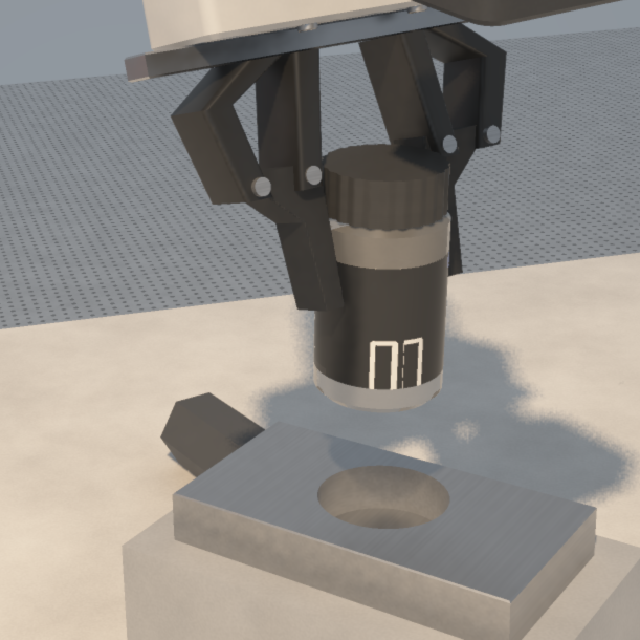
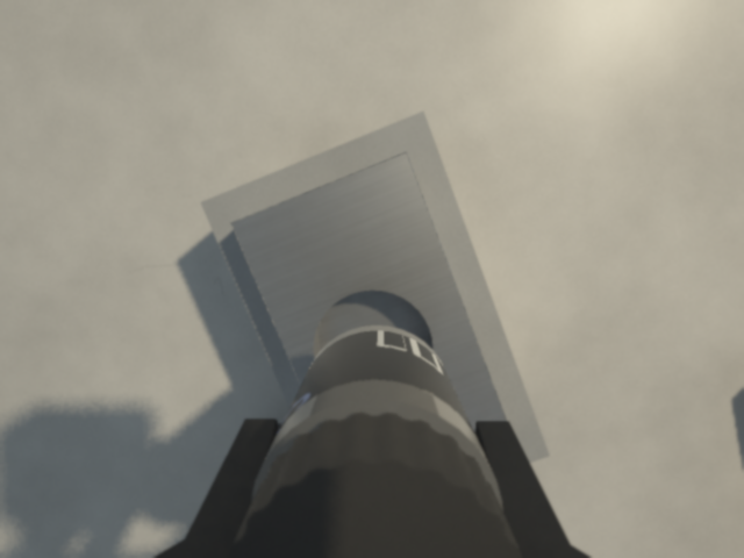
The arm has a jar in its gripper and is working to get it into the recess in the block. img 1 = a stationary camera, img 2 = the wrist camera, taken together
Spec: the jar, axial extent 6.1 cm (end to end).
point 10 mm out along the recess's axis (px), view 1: [383, 462]
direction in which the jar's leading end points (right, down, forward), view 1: [0.03, 0.94, 0.34]
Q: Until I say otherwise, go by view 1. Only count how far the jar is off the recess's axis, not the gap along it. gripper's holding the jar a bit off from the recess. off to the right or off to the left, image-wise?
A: to the left
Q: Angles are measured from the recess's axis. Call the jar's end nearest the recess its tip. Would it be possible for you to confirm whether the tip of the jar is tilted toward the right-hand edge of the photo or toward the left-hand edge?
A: It is tilted toward the left-hand edge.
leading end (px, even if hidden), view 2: [376, 395]
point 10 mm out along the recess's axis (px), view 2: [372, 359]
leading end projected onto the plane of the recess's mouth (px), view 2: [376, 353]
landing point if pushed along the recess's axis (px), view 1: [376, 495]
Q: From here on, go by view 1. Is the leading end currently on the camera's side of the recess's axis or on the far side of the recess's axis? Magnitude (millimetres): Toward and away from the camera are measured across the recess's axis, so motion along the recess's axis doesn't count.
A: 0 mm
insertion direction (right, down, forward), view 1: [0.05, 0.95, 0.31]
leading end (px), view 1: [377, 387]
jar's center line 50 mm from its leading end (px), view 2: [375, 535]
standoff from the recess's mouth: 31 mm
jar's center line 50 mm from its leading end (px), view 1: [383, 205]
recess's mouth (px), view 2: [373, 349]
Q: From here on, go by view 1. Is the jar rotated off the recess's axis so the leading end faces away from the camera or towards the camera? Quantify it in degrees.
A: away, 2°
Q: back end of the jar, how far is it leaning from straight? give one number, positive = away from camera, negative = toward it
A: -2°
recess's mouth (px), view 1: [383, 495]
